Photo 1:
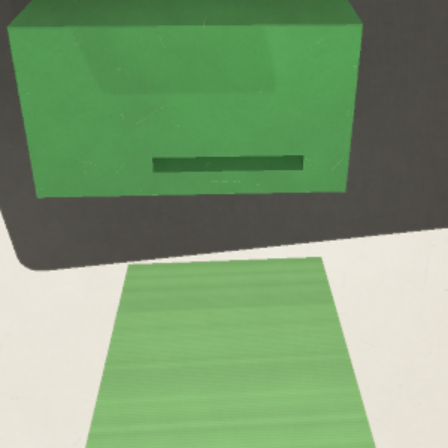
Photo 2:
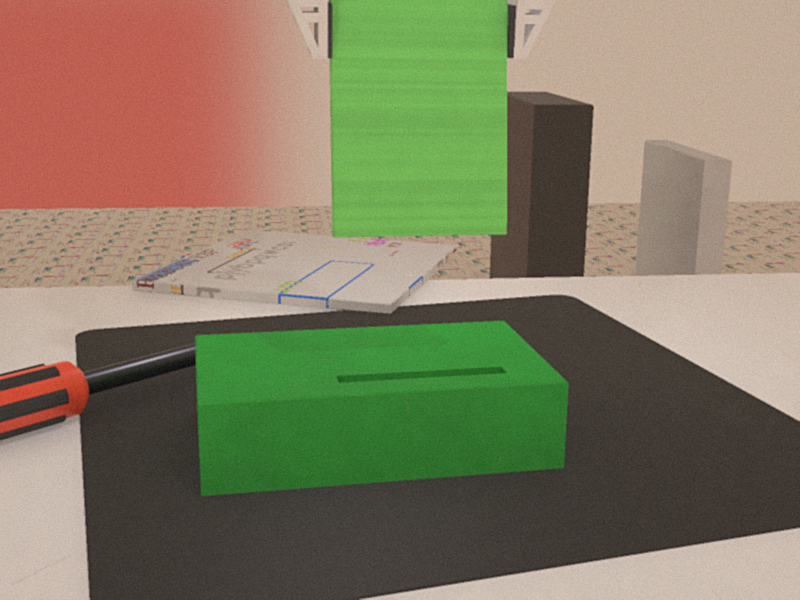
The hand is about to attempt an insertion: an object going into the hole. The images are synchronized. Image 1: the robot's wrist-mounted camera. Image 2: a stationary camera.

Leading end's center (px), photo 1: (225, 268)
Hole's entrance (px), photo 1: (228, 163)
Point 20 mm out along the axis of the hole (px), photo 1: (229, 202)
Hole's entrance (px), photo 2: (422, 374)
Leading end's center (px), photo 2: (420, 235)
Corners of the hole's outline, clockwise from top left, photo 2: (335, 375), (501, 366), (507, 373), (338, 382)
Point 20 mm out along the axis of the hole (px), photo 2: (423, 315)
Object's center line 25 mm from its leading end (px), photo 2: (419, 155)
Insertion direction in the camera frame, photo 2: [-0.01, 0.97, 0.26]
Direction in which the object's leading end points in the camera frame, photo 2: [0.01, 0.99, 0.11]
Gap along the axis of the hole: 46.5 mm
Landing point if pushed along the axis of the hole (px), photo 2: (417, 374)
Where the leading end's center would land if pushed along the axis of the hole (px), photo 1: (224, 163)

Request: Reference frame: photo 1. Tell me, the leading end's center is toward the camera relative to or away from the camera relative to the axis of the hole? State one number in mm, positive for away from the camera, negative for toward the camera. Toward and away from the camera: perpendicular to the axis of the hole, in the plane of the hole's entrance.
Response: -0.4

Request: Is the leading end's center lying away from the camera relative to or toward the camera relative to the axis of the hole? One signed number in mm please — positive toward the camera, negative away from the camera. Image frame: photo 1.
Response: 0.4

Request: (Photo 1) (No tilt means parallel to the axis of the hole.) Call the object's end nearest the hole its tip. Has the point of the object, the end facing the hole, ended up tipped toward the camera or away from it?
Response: Away from it

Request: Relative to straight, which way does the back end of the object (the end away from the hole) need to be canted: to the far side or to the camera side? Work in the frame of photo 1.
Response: Far side

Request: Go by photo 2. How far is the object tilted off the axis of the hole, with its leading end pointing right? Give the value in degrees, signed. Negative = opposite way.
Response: 1
